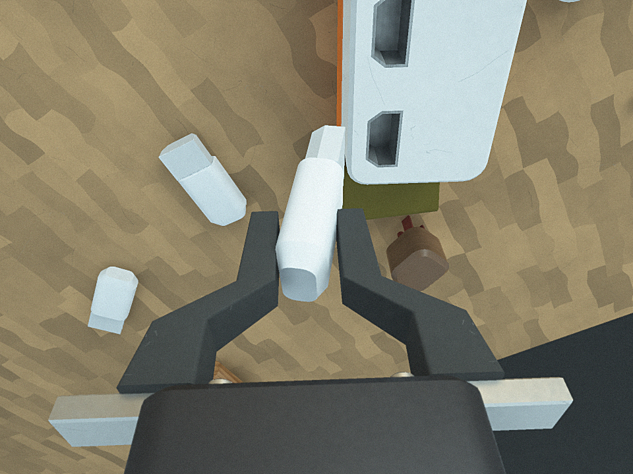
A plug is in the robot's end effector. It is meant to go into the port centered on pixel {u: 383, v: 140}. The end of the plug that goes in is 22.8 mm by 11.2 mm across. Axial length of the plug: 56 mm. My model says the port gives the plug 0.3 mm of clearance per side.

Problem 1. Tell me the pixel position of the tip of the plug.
(328, 151)

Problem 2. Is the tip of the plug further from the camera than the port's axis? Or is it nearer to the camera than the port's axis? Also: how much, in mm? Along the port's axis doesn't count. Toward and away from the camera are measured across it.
16 mm nearer

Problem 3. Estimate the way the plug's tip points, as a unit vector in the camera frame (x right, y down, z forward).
[0.17, -0.78, 0.60]

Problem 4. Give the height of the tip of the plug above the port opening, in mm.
28

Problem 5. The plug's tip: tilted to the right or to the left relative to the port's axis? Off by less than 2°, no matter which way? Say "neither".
Right

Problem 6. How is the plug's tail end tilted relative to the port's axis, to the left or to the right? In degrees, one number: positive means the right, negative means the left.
-14

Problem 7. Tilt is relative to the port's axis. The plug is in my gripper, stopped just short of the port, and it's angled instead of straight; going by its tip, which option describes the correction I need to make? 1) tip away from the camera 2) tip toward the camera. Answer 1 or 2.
1

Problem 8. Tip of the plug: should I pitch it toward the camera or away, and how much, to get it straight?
Away, 11°

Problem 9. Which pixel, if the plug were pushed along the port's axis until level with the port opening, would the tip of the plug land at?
(325, 117)
